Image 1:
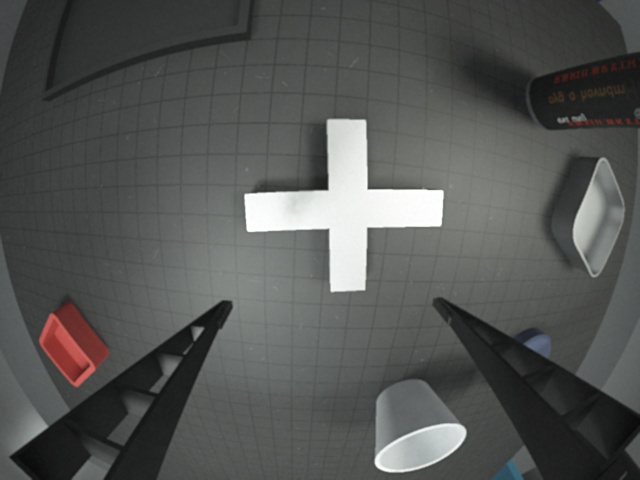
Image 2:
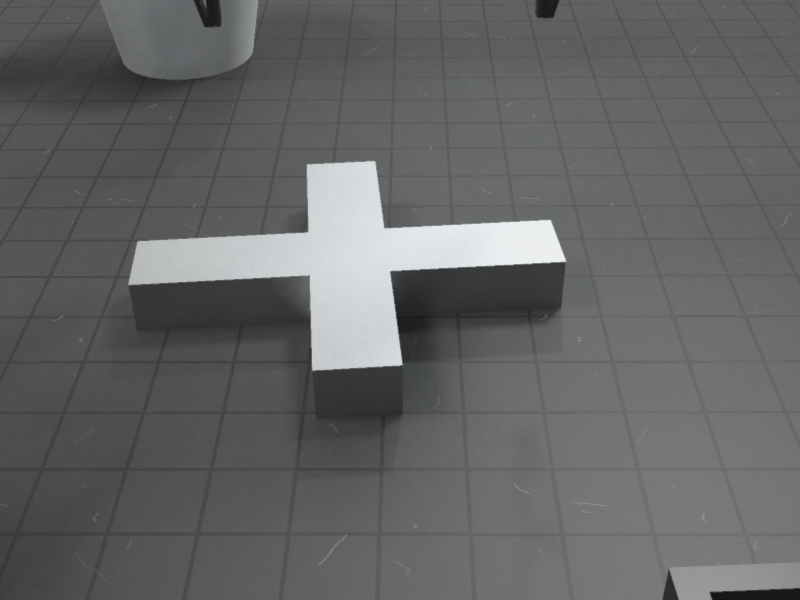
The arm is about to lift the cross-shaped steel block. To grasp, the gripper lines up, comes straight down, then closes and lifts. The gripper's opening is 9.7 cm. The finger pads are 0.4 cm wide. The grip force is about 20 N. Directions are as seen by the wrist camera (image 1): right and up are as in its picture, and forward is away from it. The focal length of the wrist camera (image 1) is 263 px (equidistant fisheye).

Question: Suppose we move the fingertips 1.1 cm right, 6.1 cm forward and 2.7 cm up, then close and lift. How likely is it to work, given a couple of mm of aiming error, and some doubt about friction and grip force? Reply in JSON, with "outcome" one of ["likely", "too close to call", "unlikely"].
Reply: {"outcome": "too close to call"}
